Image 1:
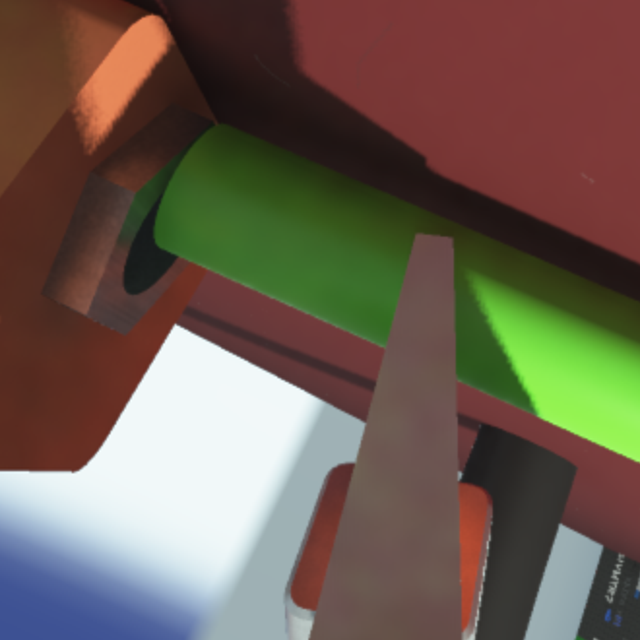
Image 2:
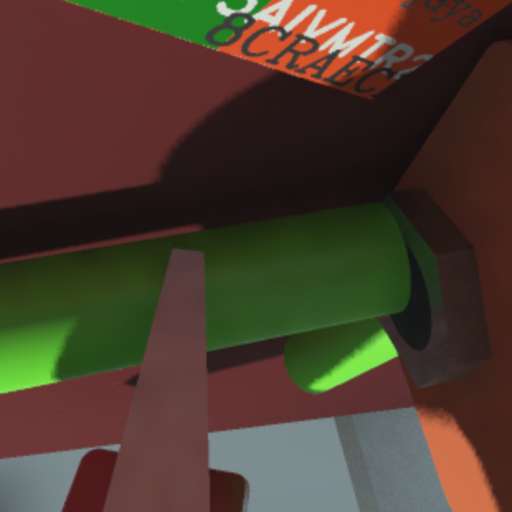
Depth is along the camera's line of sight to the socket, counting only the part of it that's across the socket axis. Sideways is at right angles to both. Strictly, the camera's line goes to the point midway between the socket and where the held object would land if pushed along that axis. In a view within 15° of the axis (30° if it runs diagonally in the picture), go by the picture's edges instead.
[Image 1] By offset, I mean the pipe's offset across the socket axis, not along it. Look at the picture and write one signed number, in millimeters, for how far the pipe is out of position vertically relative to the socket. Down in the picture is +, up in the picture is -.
-7 mm

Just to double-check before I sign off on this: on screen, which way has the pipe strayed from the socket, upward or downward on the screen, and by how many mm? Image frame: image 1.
Upward, 7 mm

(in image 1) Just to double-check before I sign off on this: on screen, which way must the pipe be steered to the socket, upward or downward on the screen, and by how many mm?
Downward, 7 mm
